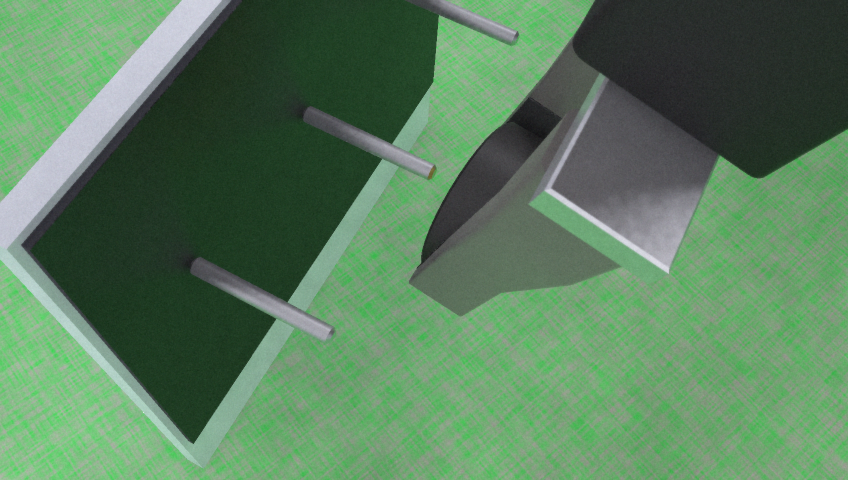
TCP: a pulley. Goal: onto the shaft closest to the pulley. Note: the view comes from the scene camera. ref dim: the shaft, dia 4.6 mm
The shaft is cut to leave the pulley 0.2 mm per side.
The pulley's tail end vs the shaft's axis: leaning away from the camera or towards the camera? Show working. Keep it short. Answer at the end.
If it were straight, the pulley would be seen about 81° from end-on
It's seen about 78° from end-on
Its tail end leans 81 - 78 = 3° towards the camera, so its leading end points away from the camera
Answer: Towards
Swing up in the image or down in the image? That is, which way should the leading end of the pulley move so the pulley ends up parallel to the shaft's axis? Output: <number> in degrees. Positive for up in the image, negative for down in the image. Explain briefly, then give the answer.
Leading end at (468, 196)
10 mm back along its center line: (500, 216)
If it were straight, that would be at (502, 212)
The difference has a component of 3.8 px down in the image
At about 3.85 px/mm, that's 3.8 / 3.85 = 1.0 mm
Its tail end leans asin(1.0 / 10) = 6° that way, so its leading end points up in the image
Answer: -6
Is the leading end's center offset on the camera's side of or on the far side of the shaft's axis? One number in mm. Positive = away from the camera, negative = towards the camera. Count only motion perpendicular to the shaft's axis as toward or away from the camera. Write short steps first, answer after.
Leading end at (468, 196), shaft at (434, 173)
Gap along the axis ≈ 10.2 mm
Pushed straight on, it lands at (433, 180)
Its miss has a component of 2.4 px away from the camera
Scale that way ≈ 0.77 px/mm
Offset = 2.4 / 0.77 = 3.1 mm
Answer: 3.1
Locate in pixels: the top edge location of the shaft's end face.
(436, 168)
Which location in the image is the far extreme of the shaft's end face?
(435, 174)
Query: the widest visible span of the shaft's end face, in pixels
11 px
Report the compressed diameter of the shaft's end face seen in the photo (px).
2 px
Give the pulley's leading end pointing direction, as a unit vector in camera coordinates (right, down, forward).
[-0.82, -0.52, 0.23]
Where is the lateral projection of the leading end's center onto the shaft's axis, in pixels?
(469, 190)
